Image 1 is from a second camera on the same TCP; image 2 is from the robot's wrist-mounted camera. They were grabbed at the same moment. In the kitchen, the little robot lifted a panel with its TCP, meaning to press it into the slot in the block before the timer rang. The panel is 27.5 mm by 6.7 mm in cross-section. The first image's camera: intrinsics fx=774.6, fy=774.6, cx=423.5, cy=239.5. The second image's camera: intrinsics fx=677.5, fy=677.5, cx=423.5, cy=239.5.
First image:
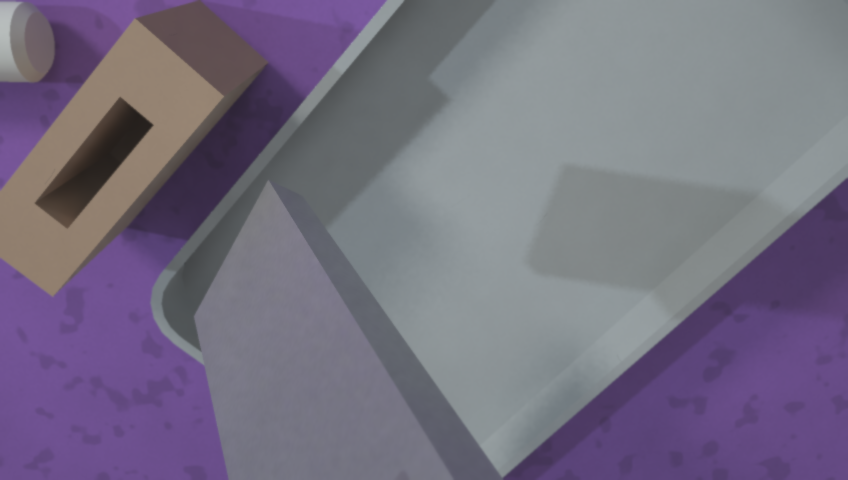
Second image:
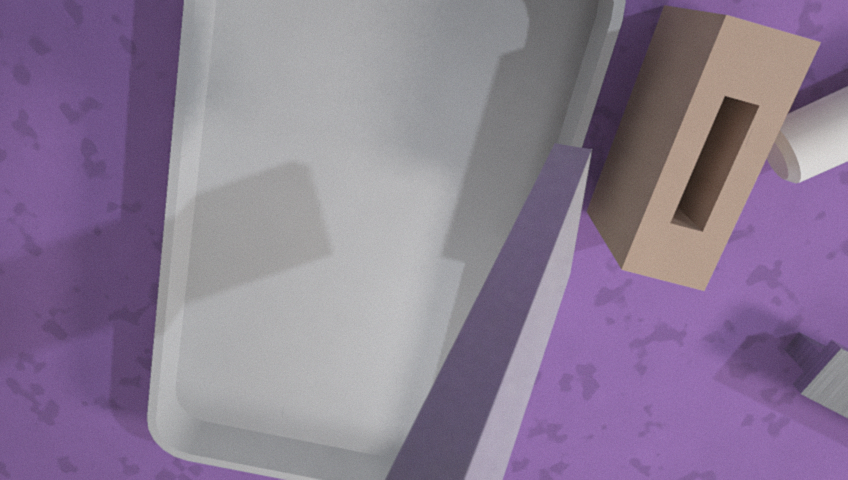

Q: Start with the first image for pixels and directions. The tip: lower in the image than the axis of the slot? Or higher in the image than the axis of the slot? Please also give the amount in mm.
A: Lower, 11.8 mm

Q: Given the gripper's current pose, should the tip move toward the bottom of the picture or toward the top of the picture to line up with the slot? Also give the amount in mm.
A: Up, 11.8 mm

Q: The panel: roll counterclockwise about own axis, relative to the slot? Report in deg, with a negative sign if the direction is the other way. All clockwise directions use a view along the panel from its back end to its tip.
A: 11

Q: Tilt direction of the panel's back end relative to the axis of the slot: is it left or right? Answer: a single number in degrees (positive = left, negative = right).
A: -22

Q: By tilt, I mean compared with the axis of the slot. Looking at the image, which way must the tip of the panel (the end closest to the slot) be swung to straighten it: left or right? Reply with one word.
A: right
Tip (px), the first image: (248, 255)
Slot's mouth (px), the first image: (92, 165)
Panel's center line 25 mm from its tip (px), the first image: (274, 319)
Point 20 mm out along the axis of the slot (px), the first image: (41, 199)
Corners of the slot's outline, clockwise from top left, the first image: (120, 96), (153, 125), (67, 229), (34, 203)
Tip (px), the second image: (563, 211)
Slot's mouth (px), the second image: (713, 166)
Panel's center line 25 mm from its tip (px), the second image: (534, 283)
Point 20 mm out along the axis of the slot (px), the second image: (754, 196)
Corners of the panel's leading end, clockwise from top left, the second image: (555, 142), (592, 149), (570, 273), (537, 266)
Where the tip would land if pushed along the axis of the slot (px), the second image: (550, 187)
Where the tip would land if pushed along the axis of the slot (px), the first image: (266, 225)
